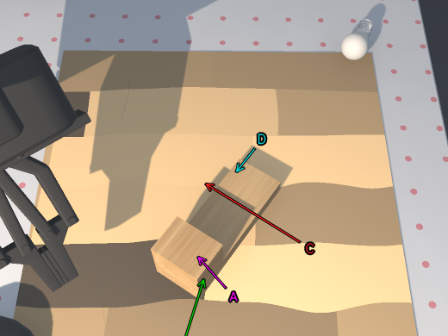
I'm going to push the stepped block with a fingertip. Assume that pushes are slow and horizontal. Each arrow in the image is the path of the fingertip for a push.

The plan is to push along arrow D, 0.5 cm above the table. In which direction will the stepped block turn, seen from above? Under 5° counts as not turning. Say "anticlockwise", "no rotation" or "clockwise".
no rotation
